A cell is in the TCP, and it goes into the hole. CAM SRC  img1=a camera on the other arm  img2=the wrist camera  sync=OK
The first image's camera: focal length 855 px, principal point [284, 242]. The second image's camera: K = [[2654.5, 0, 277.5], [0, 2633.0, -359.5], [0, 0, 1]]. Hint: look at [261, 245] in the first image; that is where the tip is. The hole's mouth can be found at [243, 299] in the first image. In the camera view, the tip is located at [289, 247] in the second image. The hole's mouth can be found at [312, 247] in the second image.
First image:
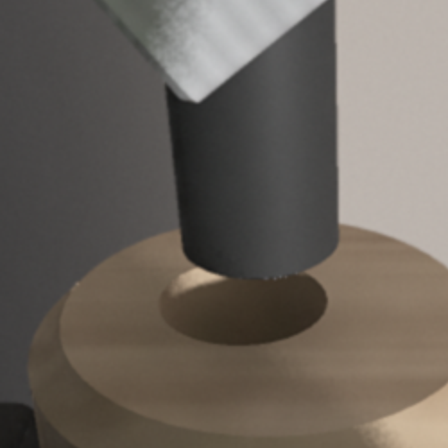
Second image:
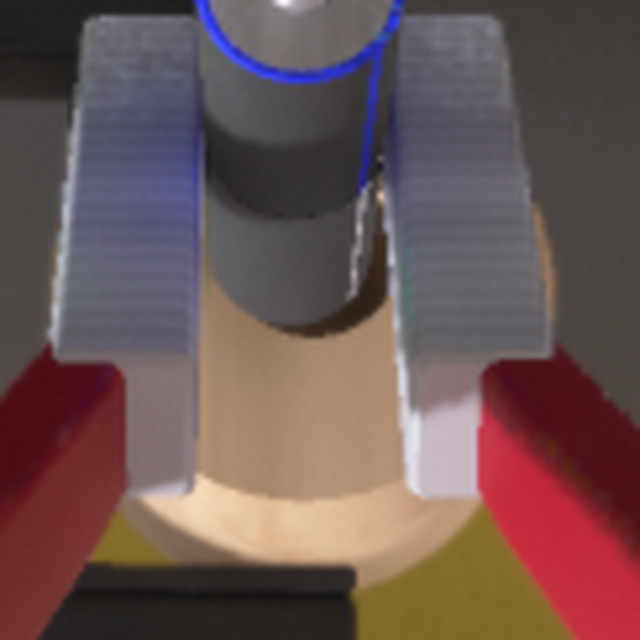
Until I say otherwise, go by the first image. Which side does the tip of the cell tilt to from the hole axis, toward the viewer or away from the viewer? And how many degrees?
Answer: 0°
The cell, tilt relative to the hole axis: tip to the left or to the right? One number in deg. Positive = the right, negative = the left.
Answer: 2
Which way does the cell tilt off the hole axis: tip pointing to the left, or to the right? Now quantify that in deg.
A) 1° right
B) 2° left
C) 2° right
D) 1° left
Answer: C
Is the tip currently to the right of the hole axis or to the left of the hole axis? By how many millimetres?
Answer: 1.3 mm right
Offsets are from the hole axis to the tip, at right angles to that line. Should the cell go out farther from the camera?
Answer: Yes
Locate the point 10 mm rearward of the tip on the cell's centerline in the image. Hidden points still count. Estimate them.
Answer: [252, 101]
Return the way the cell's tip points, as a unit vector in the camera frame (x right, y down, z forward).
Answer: [0.04, 0.89, 0.45]
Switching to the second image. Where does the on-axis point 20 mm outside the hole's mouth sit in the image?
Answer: [319, 159]
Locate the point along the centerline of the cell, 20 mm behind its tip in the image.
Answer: [294, 142]
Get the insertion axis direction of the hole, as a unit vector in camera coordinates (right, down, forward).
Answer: [-0.01, 0.47, 0.88]
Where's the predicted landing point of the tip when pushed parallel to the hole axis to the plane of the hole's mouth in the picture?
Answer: [288, 267]
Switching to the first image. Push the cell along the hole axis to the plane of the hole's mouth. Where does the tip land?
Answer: [261, 310]
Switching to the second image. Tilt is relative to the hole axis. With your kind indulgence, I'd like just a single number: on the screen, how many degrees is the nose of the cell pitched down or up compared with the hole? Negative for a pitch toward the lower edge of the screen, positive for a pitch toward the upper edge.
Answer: -2°
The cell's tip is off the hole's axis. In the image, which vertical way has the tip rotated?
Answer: Down
